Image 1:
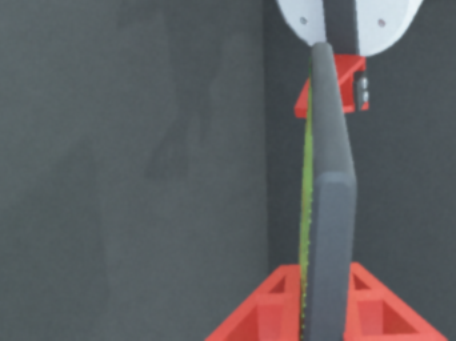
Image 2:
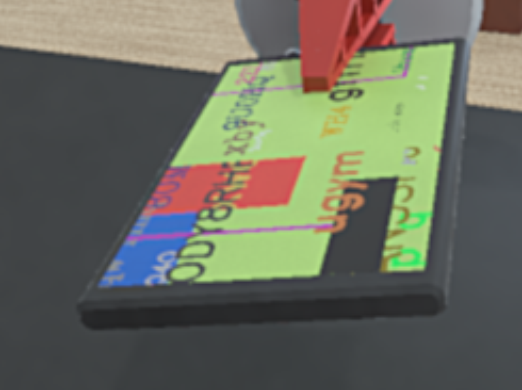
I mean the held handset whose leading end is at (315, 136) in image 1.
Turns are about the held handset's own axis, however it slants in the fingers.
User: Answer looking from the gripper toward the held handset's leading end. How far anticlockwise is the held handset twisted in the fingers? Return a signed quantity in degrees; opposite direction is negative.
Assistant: -5

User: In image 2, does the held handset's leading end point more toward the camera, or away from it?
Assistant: toward

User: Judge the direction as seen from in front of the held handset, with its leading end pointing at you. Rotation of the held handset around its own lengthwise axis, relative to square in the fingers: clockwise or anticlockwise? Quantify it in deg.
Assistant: anticlockwise, 5°
